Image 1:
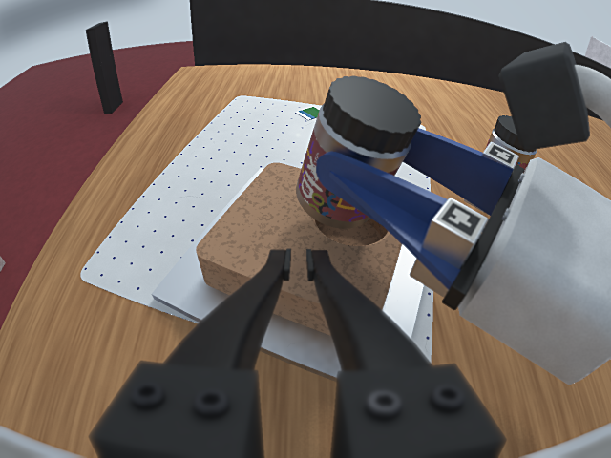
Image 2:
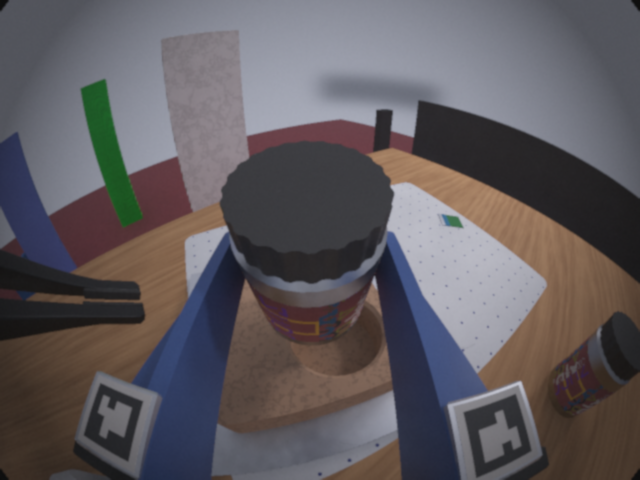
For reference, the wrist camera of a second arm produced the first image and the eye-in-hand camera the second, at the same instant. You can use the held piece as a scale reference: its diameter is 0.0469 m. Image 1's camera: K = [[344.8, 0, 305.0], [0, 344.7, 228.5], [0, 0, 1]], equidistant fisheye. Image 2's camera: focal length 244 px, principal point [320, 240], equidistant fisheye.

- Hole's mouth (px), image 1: [352, 215]
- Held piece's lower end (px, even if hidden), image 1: [334, 197]
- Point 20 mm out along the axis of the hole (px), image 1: [357, 190]
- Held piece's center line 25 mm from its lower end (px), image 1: [348, 167]
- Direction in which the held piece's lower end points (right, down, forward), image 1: [-0.22, 0.58, 0.78]
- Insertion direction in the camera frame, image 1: [-0.05, 0.71, 0.70]
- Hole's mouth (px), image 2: [336, 330]
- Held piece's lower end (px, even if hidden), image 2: [312, 298]
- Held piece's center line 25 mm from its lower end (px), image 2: [310, 271]
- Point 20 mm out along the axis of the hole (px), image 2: [338, 307]
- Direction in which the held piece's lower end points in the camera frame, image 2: [0.00, 0.63, 0.78]
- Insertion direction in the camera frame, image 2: [0.00, 0.79, 0.61]
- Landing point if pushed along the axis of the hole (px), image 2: [312, 318]
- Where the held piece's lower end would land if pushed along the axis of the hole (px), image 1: [331, 219]

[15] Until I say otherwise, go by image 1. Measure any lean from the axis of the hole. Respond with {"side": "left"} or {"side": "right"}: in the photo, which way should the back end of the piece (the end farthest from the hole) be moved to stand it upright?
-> {"side": "left"}

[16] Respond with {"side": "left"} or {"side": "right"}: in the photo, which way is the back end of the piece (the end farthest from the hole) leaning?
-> {"side": "right"}

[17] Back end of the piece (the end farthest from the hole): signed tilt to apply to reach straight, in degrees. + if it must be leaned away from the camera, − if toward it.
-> 7°

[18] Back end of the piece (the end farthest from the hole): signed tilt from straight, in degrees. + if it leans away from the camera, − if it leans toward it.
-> -7°

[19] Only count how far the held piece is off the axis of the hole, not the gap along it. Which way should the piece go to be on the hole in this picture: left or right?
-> right

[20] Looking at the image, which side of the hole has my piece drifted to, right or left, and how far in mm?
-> Left, 12.4 mm

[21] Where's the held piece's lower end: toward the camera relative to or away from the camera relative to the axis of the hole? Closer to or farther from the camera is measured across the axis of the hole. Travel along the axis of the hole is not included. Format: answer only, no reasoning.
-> Toward
